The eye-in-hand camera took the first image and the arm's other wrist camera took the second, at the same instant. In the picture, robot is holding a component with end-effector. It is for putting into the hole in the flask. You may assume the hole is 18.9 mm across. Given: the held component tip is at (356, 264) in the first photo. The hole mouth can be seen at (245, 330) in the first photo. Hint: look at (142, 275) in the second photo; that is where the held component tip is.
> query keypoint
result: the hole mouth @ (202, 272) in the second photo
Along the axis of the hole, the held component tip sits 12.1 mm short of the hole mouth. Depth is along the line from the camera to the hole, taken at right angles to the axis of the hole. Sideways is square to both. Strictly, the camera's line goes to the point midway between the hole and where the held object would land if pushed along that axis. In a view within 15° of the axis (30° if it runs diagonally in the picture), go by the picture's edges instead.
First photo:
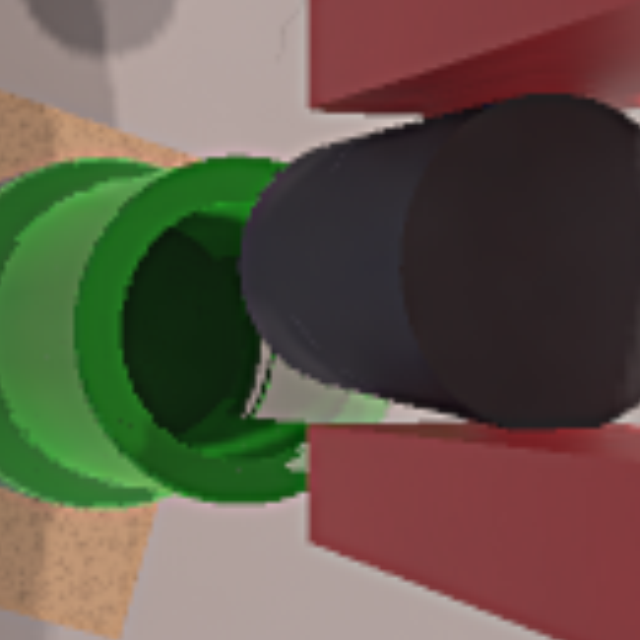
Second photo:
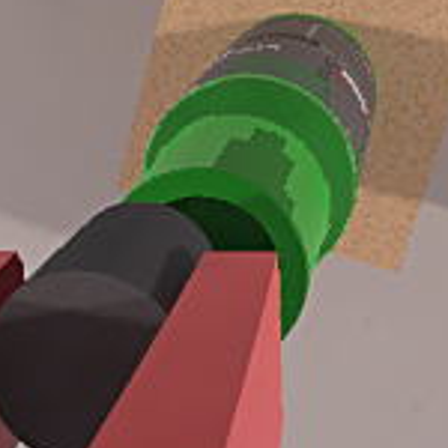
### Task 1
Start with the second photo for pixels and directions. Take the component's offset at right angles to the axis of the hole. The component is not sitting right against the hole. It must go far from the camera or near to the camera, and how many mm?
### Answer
Far from the camera, by 1 mm.

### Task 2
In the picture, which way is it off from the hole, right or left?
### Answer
left

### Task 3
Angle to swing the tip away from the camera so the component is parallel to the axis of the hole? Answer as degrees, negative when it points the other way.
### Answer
-2.2

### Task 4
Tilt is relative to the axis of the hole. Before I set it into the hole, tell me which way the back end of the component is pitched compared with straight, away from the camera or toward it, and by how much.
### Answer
Toward the camera by 2.2°
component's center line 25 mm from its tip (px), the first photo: (525, 264)
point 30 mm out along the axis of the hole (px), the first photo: (405, 327)
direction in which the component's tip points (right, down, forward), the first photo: [-0.38, -0.03, 0.92]
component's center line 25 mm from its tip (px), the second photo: (94, 358)
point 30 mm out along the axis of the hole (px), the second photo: (151, 373)
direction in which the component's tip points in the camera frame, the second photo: [-0.02, -0.34, 0.94]
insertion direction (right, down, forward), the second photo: [0.01, -0.37, 0.93]
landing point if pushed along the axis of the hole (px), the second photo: (163, 241)
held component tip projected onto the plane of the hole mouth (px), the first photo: (295, 270)

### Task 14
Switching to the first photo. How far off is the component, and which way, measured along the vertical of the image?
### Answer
4 mm toward the top

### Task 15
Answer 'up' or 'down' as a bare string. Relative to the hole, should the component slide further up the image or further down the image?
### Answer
down
